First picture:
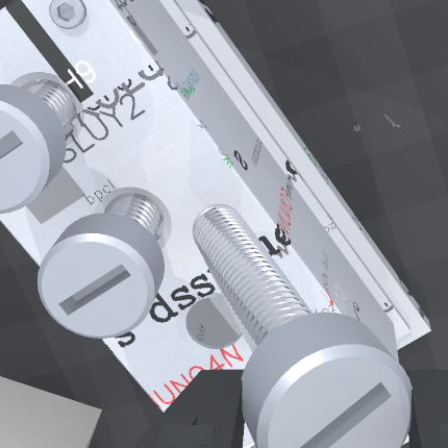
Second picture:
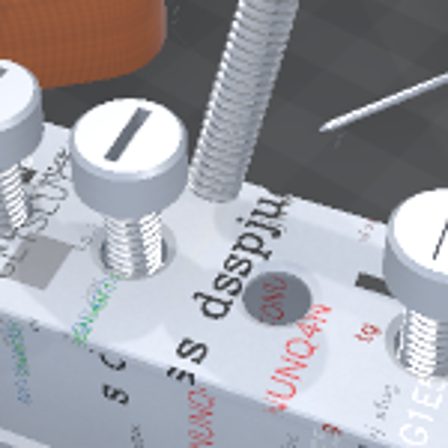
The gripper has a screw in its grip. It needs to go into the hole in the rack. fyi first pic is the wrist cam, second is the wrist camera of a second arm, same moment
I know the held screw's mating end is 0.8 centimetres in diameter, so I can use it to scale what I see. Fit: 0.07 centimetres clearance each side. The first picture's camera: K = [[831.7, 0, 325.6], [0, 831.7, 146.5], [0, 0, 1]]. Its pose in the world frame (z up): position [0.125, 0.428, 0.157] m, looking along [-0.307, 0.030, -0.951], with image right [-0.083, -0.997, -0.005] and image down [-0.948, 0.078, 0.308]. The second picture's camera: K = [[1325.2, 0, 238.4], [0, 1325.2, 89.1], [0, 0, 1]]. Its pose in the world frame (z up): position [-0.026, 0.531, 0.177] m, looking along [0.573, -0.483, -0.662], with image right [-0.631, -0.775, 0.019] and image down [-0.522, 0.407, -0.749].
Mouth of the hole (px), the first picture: [214, 326]
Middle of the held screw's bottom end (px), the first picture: [217, 228]
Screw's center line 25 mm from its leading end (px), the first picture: [259, 296]
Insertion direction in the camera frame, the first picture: [0.00, -0.31, 0.95]
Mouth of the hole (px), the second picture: [277, 293]
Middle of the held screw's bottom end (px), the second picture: [212, 188]
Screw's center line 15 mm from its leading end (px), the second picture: [239, 97]
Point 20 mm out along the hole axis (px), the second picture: [283, 189]
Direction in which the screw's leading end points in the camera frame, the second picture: [-0.26, 0.86, 0.45]
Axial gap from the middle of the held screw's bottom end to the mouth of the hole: 0.0034 m
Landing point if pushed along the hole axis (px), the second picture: [212, 204]
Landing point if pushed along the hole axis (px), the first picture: [220, 219]
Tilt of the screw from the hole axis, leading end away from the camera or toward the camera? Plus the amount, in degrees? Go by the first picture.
Away, 9 degrees
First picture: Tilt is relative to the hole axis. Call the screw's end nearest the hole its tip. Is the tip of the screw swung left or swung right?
It's swung left.
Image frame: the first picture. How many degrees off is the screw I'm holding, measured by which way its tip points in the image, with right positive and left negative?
-17°
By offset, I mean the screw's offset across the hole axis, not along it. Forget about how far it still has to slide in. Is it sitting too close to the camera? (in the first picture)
Yes
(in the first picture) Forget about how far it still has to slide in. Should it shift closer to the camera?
No
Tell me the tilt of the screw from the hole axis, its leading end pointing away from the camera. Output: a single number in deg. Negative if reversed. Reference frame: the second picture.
-14
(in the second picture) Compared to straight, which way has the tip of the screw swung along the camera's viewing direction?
Toward the camera
